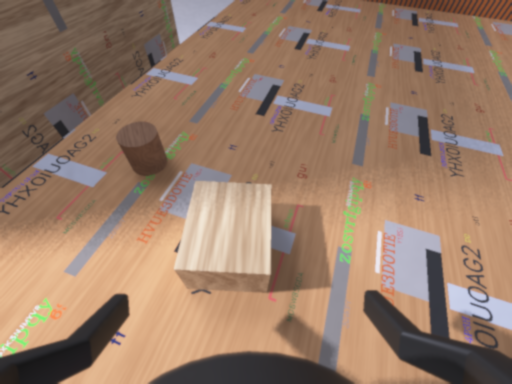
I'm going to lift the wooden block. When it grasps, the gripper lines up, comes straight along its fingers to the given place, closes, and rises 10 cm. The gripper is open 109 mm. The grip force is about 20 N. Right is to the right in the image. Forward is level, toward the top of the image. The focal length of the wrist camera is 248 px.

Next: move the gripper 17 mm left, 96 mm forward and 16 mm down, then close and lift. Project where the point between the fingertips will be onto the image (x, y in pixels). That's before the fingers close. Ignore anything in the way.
(228, 170)

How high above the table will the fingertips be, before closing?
56 mm

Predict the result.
The fingers miss it, and close on air.

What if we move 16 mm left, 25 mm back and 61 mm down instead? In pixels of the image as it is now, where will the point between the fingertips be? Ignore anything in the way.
(221, 372)

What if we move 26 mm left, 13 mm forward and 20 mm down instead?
(201, 286)

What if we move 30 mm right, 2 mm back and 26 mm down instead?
(302, 319)

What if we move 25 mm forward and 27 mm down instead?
(249, 270)

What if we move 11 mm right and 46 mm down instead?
(266, 321)

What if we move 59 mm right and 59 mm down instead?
(338, 325)
